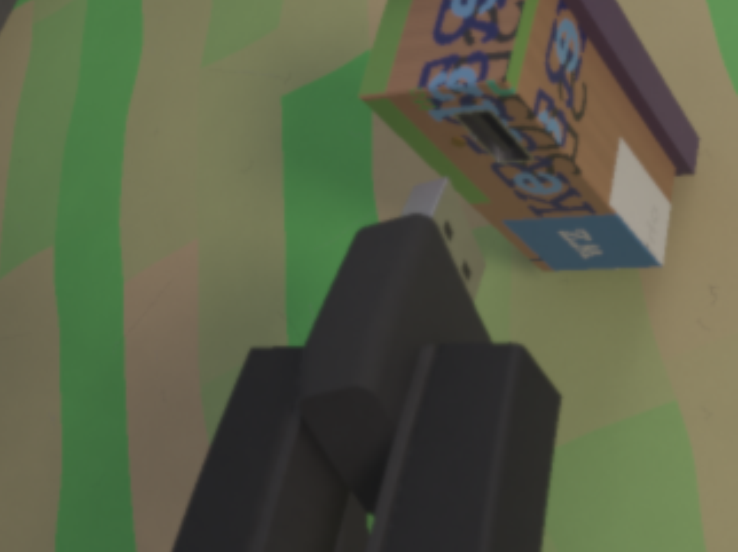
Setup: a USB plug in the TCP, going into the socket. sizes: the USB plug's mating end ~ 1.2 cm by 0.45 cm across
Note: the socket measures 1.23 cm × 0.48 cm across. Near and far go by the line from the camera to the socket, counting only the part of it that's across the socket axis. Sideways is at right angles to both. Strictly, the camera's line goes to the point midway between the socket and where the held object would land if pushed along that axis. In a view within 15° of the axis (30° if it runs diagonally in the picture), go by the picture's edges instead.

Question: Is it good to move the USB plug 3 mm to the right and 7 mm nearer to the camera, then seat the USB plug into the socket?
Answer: No. That move goes the wrong way. Swing the USB plug's back end 6° to the right and 32° further from the camera, pivoting on its leading end. Move the USB plug 3 mm to the right and 7 mm further from the camera. Then slide it straight in.
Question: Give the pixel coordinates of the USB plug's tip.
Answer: (450, 225)
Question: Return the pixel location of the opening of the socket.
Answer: (494, 137)
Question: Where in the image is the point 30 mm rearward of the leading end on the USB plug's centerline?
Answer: (383, 412)
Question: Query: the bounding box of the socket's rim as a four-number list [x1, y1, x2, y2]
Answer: [455, 110, 532, 161]
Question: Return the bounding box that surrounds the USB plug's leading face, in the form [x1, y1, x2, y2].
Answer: [412, 175, 487, 272]
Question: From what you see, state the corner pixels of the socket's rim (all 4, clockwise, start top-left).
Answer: (455, 114), (489, 110), (532, 159), (499, 161)
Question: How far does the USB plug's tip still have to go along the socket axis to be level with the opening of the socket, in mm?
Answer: 15 mm
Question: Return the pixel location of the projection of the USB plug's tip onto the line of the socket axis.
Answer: (471, 253)
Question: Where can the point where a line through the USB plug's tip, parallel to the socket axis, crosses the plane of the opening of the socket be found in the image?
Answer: (476, 104)
